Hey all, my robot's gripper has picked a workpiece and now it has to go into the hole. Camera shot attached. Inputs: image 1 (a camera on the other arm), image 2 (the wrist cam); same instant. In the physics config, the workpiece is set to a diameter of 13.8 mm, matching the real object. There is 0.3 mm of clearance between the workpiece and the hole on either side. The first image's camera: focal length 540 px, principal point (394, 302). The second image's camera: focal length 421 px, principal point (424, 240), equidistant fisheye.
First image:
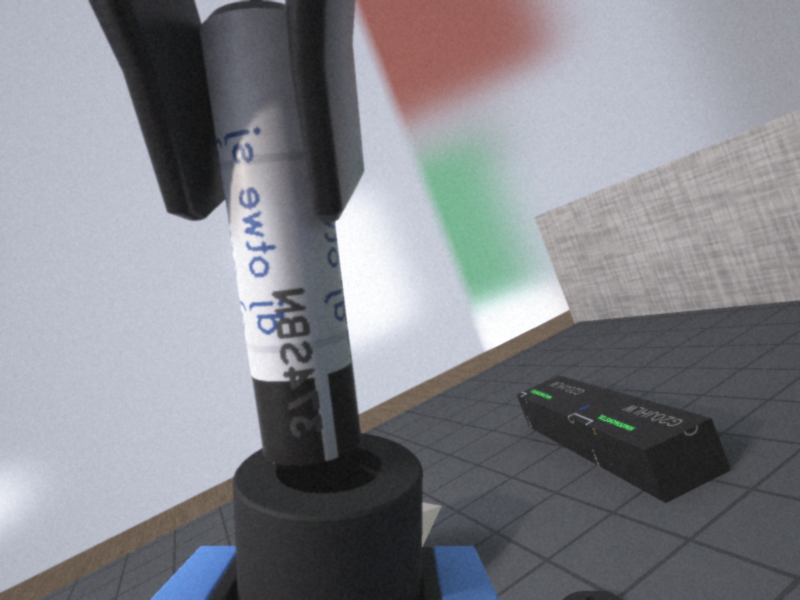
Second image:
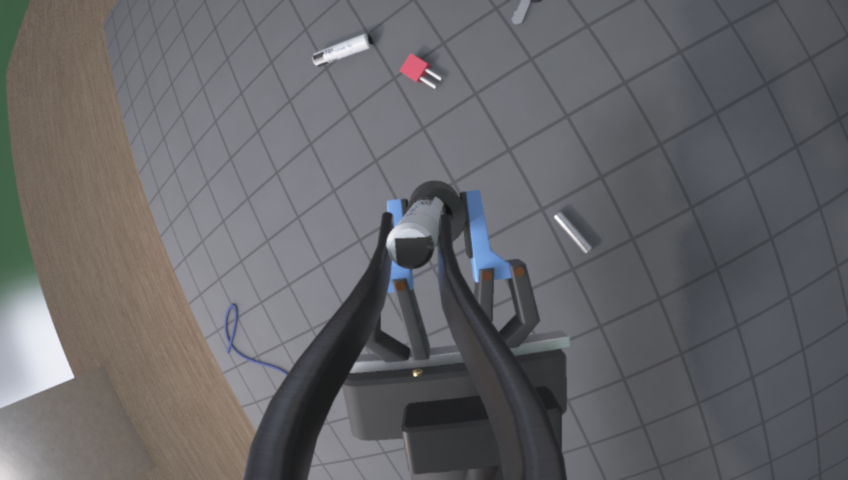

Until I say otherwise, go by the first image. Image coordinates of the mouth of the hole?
(329, 466)

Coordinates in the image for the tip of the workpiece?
(314, 452)

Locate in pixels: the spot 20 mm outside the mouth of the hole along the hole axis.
(326, 322)

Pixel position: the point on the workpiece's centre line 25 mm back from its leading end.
(290, 277)

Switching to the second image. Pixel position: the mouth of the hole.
(436, 217)

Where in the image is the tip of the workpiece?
(429, 211)

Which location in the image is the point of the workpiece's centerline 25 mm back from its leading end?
(422, 223)

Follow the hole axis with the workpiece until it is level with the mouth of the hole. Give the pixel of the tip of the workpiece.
(429, 211)

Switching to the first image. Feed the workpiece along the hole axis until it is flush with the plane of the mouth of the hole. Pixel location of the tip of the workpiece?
(314, 457)

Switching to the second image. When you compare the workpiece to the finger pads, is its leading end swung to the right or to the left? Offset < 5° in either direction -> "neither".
Right

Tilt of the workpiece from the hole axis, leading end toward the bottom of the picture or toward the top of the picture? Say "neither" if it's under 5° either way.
neither

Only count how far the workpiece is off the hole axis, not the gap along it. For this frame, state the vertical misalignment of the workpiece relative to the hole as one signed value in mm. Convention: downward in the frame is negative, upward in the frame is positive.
+2.7 mm

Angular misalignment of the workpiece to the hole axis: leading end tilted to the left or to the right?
Right

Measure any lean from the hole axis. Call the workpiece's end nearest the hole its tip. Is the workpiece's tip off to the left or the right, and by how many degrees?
The right, 5.9°

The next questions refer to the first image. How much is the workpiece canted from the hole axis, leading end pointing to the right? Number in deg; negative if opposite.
5.9

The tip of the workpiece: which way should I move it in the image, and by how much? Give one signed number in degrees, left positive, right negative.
5.9°

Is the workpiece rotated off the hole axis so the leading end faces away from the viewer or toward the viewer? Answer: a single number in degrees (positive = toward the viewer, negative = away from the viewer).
0.9
